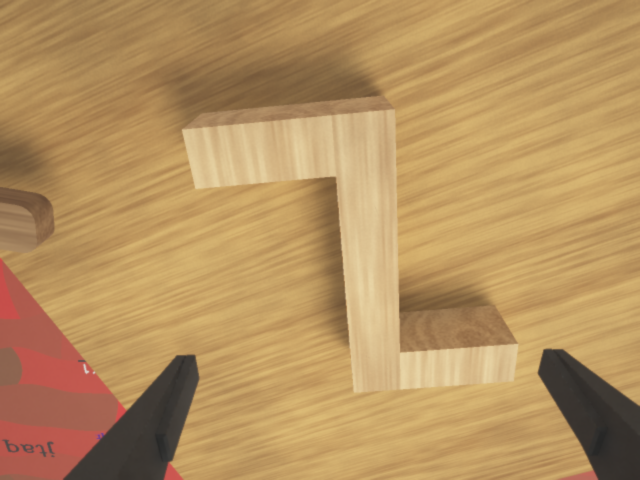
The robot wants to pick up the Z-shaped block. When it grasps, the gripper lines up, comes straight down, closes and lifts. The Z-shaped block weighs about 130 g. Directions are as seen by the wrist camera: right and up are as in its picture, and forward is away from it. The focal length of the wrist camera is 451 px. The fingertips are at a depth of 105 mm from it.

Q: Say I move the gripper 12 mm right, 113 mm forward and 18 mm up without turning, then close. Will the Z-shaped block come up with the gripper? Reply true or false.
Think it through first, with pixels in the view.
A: Open fingertips: [286, 263] and [450, 260]
Their height above the table: 21 mm
Way in: clear.
The fingers overlap it by 13 mm from their tips.
Width at the pads: 24 mm
Once gripped, the pads press on it about 5° from head-on.
Weight: about 130 g
Center of mass: [367, 255], 1 mm horizontally from the middle of where it's gripped
The pads can hold that.
Answer: true

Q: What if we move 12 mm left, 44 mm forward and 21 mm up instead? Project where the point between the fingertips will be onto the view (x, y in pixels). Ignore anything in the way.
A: [316, 262]
